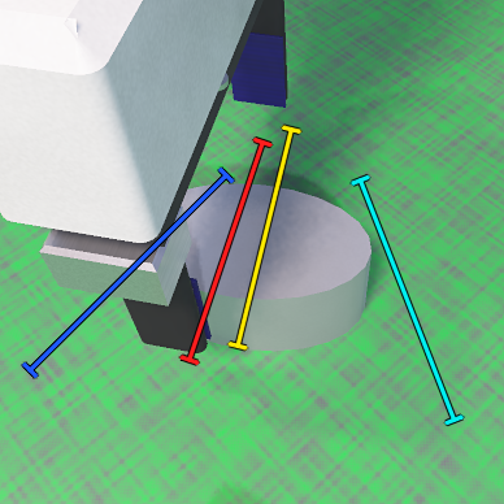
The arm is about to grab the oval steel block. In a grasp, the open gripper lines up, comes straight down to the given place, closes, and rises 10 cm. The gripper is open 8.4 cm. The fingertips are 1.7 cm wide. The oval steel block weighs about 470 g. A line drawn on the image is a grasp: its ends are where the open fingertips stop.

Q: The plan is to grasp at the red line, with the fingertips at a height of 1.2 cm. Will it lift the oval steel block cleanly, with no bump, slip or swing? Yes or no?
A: Yes
